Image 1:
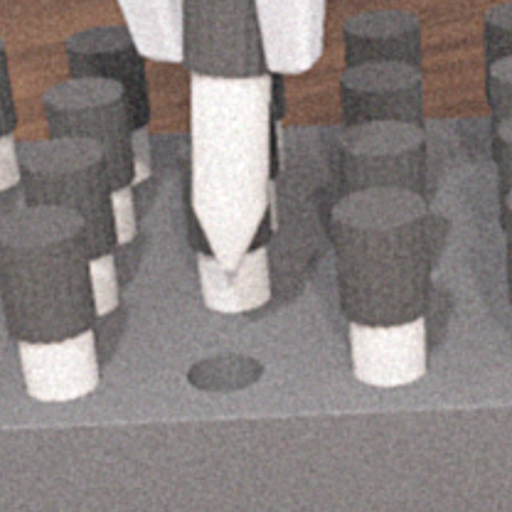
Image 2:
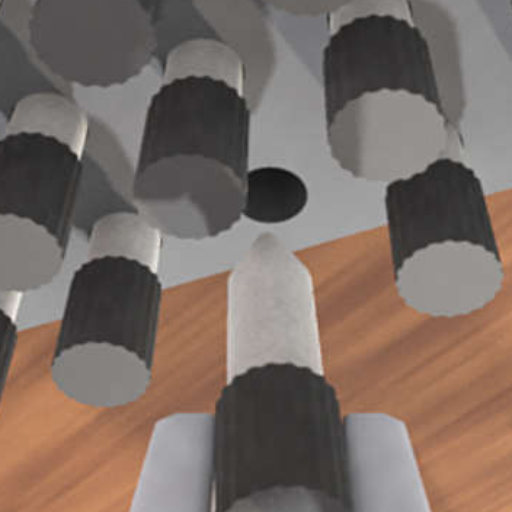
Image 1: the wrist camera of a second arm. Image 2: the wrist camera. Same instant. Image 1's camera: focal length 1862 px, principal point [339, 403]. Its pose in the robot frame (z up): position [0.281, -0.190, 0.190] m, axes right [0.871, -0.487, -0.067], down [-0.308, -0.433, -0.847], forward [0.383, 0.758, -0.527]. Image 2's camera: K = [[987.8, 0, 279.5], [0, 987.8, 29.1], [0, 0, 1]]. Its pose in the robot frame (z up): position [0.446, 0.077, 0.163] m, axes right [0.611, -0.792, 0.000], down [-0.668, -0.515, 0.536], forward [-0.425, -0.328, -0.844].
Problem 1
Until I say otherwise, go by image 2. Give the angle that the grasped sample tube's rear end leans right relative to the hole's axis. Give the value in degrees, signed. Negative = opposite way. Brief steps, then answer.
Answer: Tip at [266, 240]
30 mm back along its center line: [277, 420]
If it were straight, that would be at [263, 448]
The difference has a component of 14.1 px right
At about 9.78 px/mm, that's 14.1 / 9.78 = 1.4 mm
Its rear end leans asin(1.4 / 30) = 3° that way, so its tip points left
So: 3
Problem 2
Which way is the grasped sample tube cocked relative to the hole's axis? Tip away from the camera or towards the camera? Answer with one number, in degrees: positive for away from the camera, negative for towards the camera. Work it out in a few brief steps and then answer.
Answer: Tip at [266, 240]
30 mm back along its center line: [277, 420]
If it were straight, that would be at [263, 448]
The difference has a component of 25.0 px towards the camera
At about 6.1 px/mm, that's 25.0 / 6.1 = 4.1 mm
Its rear end leans asin(4.1 / 30) = 8° that way, so its tip points away from the camera
So: 8
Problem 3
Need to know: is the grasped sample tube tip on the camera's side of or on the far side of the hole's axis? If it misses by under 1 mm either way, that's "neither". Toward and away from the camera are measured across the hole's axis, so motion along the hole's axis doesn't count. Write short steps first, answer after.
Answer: Image 2: tip at [266, 240], hole at [270, 195]
Image 1: tip at [229, 266], hole at [225, 372]
Let g be the gap along the axis, d the offset away from image 2's camera, and s the offset to the right in image 2
s ≈ -0.4 mm
In image 2 it looks 5.7 mm out along the axis: 0.67 g + 0.74 d = 5.7
In image 1 it looks 14.7 mm out along the axis: 0.86 g - 0.44 d - 0.26 s = 14.7
Solving: g = 14.3 mm, d = -5.2 mm
So: Camera's side
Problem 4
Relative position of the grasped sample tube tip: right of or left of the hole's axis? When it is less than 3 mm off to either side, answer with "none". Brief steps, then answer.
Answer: Tip at [266, 240], hole at [270, 195]
Gap along the axis ≈ 14.3 mm
Pushed straight in, it lands at [267, 167]
Its miss has a component of 2.7 px left
Scale that way ≈ 7.02 px/mm
Offset = 2.7 / 7.02 = 0.4 mm
So: none
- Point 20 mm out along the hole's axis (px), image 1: [210, 246]
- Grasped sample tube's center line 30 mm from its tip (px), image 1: [231, 54]
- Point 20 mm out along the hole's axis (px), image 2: [268, 302]
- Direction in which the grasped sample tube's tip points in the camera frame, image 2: [-0.05, -0.42, 0.91]
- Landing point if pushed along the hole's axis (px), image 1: [239, 354]
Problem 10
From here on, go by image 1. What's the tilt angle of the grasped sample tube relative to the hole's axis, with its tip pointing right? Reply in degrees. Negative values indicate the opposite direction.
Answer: -6
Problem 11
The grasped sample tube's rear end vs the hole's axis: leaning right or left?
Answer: Right
